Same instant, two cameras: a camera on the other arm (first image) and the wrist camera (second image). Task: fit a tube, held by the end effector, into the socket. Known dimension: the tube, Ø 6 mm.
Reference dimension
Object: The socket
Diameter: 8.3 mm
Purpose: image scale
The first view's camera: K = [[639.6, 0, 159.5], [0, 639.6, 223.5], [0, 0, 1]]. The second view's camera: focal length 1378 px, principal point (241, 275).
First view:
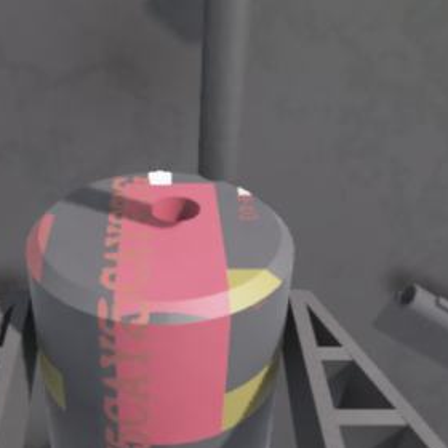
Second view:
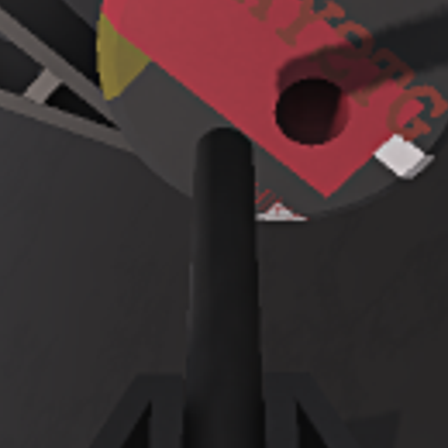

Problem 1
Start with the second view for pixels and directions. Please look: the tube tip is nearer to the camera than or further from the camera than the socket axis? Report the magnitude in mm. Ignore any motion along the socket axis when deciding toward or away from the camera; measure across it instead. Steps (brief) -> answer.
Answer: The second view: tip at (224, 153), socket at (312, 112)
The first view: tip at (218, 172), socket at (175, 208)
Let g be the gap along the axis, d the offset away from the second view's camera, and s the offset to the right in the second view
s ≈ -9.5 mm
In the second view it looks 3.1 mm out along the axis: 0.46 g + 0.89 d + 0.06 s = 3.1
In the first view it looks 5.4 mm out along the axis: 0.87 g + 0.37 d + 0.34 s = 5.4
Solving: g = 10.5 mm, d = -1.3 mm
So: Nearer, 1.3 mm
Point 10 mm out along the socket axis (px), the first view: (176, 152)
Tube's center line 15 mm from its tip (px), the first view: (224, 70)
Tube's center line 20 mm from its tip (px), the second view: (224, 260)
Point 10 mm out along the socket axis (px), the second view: (317, 156)
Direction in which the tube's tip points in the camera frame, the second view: [-0.01, -0.56, 0.83]
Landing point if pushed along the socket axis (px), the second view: (224, 106)
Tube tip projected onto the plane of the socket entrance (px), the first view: (215, 233)
